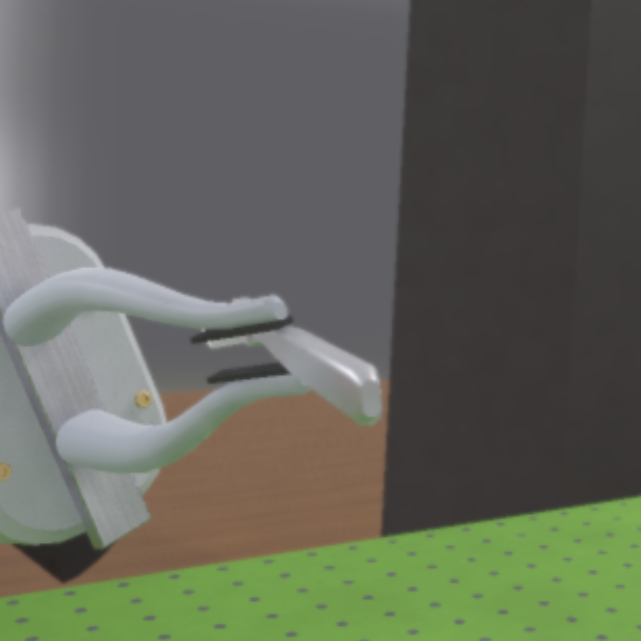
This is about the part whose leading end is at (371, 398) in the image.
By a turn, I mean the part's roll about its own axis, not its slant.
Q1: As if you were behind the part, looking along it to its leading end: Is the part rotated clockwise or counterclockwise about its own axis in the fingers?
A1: Counterclockwise
